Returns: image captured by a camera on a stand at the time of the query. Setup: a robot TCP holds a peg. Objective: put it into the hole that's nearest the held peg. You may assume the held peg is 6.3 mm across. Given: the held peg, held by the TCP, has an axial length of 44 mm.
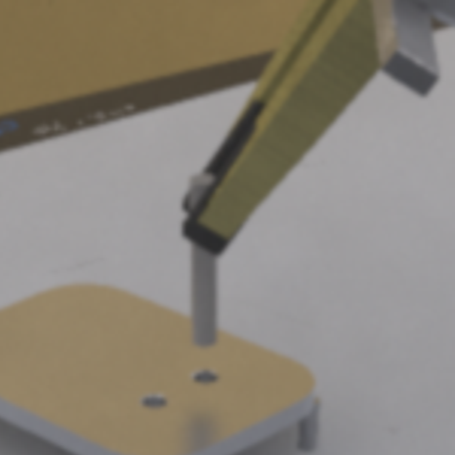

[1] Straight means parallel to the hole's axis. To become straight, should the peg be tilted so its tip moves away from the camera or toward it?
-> It should be tilted so its tip moves toward the camera.

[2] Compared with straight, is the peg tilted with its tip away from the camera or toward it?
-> It's tilted with its tip away from the camera.

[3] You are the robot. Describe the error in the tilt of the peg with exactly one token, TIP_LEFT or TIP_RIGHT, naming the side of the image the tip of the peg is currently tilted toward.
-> TIP_RIGHT
